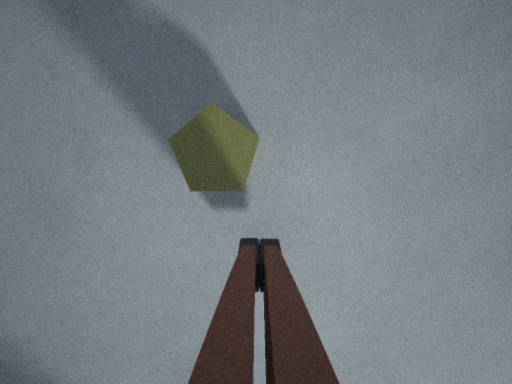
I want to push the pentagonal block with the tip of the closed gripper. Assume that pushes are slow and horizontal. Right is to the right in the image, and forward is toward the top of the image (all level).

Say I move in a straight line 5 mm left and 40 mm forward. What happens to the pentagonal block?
It slides, and turns counterclockwise by about 20° (seen from above).

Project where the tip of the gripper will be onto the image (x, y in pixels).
(249, 170)

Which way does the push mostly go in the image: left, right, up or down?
up

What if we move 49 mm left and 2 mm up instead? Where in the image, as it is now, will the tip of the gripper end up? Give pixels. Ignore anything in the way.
(158, 252)
